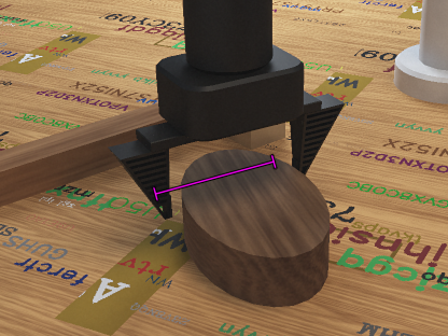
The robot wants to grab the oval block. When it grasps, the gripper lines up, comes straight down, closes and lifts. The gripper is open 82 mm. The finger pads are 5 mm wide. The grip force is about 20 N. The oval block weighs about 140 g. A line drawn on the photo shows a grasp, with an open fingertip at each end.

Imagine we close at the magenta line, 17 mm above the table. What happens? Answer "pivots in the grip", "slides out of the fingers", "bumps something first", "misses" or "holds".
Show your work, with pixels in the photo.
Open fingertips: (155, 193) and (273, 161)
Way in: clear.
The fingers overlap it by 13 mm from their tips.
They meet a corner or a slope.
That's too steep for friction to hold.
Answer: slides out of the fingers
